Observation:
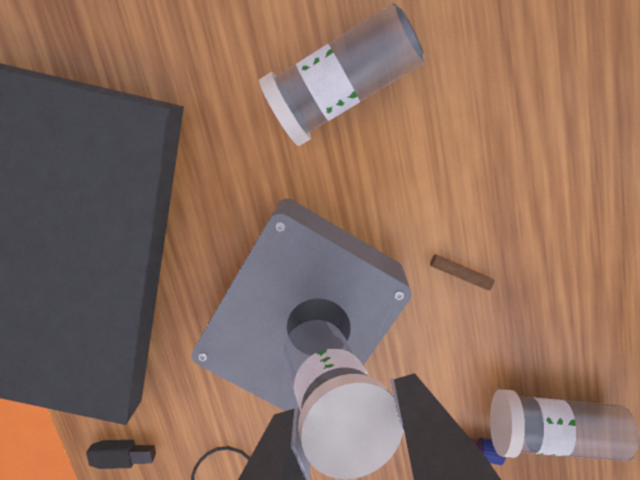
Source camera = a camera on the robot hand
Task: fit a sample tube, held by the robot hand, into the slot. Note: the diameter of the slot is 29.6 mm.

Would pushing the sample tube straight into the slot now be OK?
No. Tilt the sample tube's rear end 13.2 degrees left and 6.4 degrees farther from the camera, pivoting on its tip. Shift the sample tube 0.10 cm right and 0.15 cm closer to the camera. Then guide it straight in.
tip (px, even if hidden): [314, 349]
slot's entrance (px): [318, 328]
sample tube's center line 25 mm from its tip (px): [326, 375]
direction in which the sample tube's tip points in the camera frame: [-0.20, -0.20, 0.96]
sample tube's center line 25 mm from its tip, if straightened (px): [311, 381]
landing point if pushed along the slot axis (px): [316, 330]
